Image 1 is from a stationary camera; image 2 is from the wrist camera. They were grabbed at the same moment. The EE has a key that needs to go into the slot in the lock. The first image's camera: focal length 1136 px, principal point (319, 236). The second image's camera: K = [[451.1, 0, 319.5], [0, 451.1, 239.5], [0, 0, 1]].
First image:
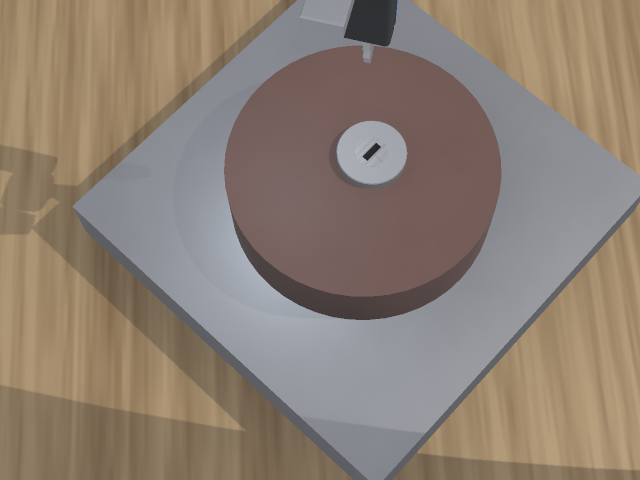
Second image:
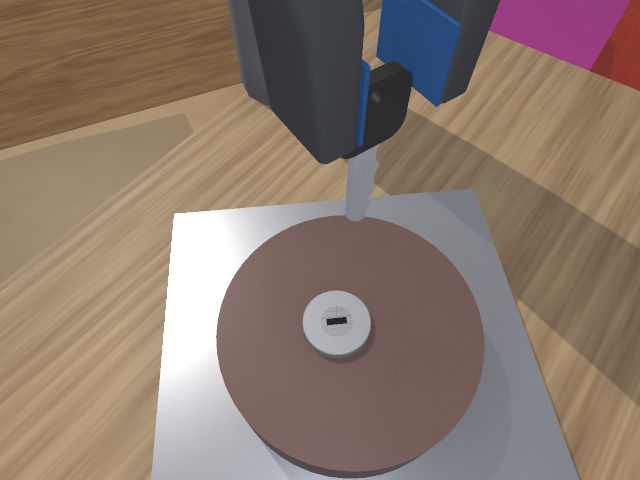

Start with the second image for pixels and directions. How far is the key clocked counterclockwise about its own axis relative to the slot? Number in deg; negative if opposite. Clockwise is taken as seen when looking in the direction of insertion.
28
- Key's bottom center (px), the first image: (367, 59)
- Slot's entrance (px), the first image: (371, 151)
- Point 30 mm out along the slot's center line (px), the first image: (373, 119)
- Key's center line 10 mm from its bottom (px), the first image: (368, 45)
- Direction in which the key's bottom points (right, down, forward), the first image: [0.02, 0.37, 0.93]
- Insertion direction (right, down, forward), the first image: [0.02, 0.37, 0.93]
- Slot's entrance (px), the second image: (336, 321)
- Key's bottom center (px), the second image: (358, 216)
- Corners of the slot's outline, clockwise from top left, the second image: (326, 318), (346, 316), (347, 323), (327, 325)
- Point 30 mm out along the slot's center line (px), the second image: (338, 292)
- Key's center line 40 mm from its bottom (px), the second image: (370, 112)
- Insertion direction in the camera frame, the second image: [0.01, 0.53, 0.85]
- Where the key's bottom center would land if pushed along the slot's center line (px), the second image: (346, 322)
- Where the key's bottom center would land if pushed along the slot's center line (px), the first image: (363, 157)
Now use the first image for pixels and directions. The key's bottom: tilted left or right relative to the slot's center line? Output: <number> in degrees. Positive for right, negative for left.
0
